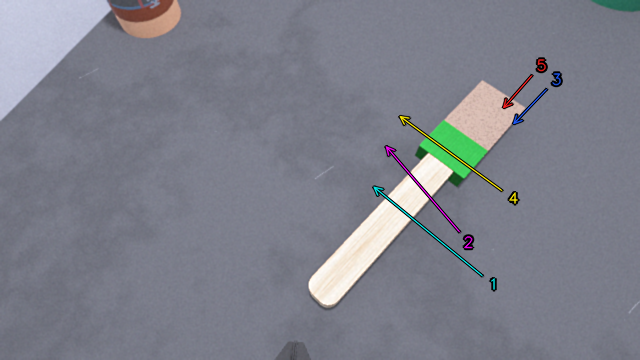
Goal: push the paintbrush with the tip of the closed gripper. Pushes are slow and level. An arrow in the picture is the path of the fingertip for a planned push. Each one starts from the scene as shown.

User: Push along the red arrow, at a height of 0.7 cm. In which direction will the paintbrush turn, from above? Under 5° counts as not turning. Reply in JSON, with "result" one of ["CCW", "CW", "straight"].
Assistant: {"result": "straight"}

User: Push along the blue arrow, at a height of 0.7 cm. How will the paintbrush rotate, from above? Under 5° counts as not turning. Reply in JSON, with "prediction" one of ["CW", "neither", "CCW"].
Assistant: {"prediction": "neither"}
